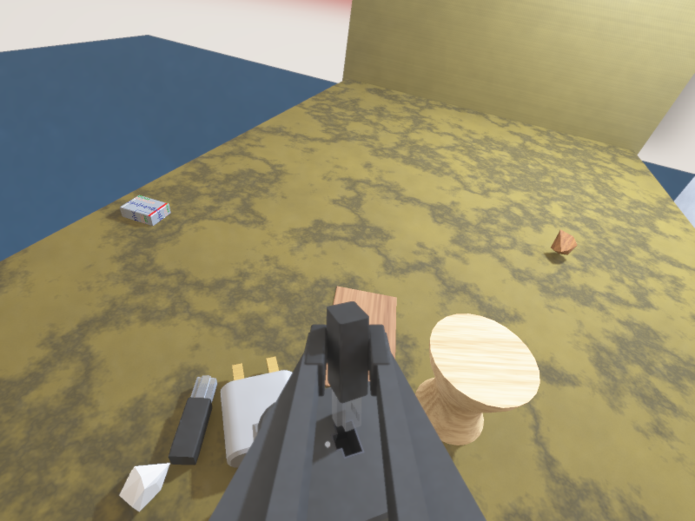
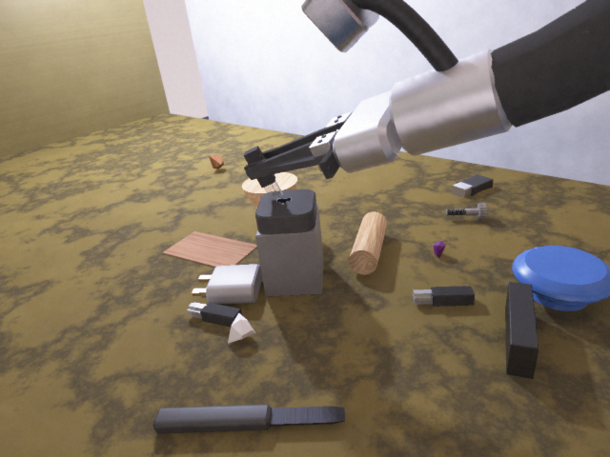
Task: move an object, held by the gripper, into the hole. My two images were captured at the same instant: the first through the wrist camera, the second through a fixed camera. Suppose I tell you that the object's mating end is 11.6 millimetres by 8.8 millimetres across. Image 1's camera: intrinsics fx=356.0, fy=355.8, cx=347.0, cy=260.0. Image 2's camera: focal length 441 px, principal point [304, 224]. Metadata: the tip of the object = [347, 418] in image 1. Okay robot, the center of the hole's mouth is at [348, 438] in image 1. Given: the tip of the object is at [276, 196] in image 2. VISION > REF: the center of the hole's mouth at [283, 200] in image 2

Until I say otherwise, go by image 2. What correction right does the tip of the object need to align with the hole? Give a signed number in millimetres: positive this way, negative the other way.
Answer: 5.9
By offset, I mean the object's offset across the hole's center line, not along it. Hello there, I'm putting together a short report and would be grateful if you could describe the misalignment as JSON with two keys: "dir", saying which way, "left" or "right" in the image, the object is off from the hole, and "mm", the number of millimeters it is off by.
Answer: {"dir": "left", "mm": 5.9}
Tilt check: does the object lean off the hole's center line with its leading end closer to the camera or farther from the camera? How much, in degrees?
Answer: 2.2 degrees closer
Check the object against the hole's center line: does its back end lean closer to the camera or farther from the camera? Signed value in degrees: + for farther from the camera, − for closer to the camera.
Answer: 2.2
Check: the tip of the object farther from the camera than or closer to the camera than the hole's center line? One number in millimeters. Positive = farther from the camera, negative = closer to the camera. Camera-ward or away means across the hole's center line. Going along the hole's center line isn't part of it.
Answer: 2.4
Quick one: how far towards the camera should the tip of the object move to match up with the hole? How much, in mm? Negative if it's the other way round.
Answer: 2.4
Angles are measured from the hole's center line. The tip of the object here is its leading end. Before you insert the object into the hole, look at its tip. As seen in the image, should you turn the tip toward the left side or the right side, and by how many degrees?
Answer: The left side, 19.9 degrees
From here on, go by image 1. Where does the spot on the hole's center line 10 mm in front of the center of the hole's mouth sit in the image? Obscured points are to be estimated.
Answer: [352, 426]
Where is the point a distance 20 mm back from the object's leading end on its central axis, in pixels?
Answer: [347, 377]
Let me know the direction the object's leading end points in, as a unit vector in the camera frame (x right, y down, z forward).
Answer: [0.00, 0.93, 0.37]
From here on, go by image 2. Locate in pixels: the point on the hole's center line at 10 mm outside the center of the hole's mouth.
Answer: [282, 189]
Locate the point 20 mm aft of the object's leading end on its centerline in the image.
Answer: [266, 178]
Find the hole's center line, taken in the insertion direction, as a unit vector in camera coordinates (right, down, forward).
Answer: [0.10, 0.88, 0.46]
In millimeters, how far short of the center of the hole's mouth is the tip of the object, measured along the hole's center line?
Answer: 3.0 mm
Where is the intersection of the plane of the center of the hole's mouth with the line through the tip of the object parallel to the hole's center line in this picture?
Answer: [277, 199]
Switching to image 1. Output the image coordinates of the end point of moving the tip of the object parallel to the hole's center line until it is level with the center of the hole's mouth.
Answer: [346, 422]
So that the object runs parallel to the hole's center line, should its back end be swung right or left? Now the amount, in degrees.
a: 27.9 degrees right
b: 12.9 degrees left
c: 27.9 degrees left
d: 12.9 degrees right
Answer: d
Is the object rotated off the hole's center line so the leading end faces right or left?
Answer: Right
